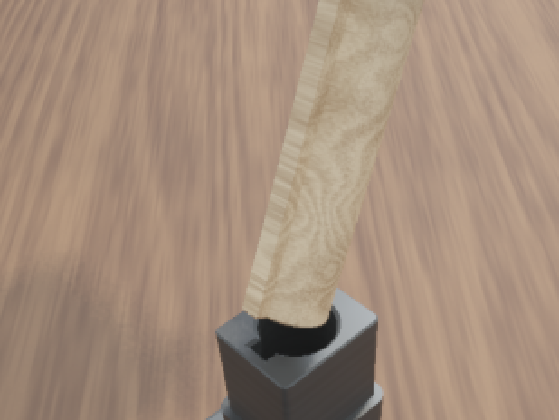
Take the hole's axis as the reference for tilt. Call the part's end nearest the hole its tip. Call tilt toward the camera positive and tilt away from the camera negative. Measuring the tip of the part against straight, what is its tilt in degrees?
+23°
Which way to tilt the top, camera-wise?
Toward the camera.
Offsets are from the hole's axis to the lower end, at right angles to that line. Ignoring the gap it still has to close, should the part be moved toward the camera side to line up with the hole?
No
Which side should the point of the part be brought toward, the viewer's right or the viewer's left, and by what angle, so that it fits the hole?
The viewer's right, 18°
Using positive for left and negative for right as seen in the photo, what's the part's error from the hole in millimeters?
+1.7 mm
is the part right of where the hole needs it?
no
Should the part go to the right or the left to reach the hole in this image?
The right
